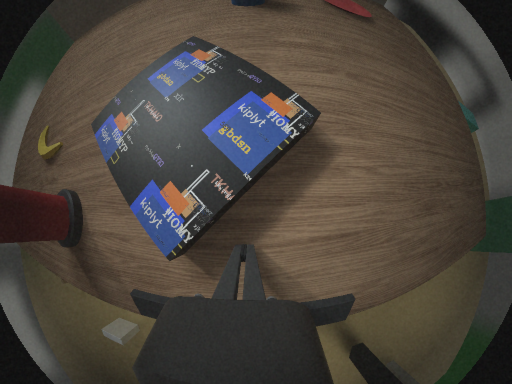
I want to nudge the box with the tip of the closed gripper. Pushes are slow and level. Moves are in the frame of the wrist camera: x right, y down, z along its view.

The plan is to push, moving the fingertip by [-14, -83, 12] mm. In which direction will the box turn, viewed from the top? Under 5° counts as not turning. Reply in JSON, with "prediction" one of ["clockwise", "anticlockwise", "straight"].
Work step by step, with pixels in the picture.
The push goes from [244, 247] to [230, 159].
In the picture, it goes mostly up.
The center of mass is at [180, 116]. Projected to the push's height, it's at [183, 121].
The push's line passes right of the center of mass.
Pushing up, right of the center of mass, turns it counterclockwise.
Answer: {"prediction": "anticlockwise"}
